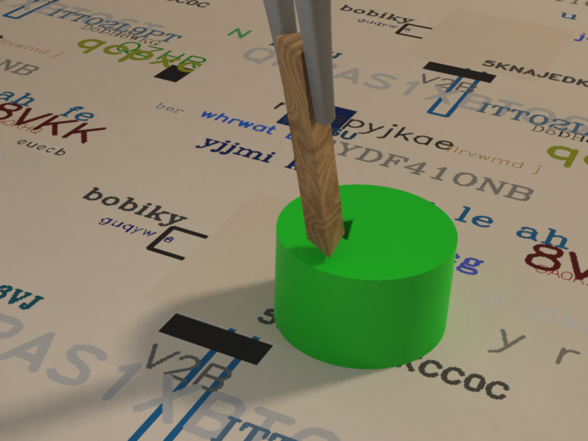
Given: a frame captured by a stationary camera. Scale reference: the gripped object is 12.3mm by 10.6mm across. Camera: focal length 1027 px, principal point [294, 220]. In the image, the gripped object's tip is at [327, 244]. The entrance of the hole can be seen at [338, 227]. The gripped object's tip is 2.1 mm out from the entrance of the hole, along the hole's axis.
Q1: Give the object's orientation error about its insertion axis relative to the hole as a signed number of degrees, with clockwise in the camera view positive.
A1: 15°
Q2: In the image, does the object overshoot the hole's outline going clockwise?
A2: Yes.
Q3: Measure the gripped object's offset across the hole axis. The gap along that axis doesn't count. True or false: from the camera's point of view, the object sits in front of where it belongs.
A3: True
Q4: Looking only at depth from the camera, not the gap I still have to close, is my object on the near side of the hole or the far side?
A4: It's on the near side.
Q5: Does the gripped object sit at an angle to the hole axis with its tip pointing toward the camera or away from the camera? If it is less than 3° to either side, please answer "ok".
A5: Away
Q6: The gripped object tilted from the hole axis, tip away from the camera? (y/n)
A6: Yes
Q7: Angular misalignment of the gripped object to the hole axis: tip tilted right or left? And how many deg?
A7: Right, 8°
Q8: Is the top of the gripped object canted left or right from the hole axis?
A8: Left
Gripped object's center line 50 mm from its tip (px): [309, 120]
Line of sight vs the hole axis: 58°
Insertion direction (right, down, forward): [-0.03, 0.85, 0.52]
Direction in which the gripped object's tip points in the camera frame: [0.12, 0.73, 0.67]
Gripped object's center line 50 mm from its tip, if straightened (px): [335, 102]
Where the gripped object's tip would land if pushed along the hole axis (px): [326, 249]
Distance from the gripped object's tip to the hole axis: 14.7 mm
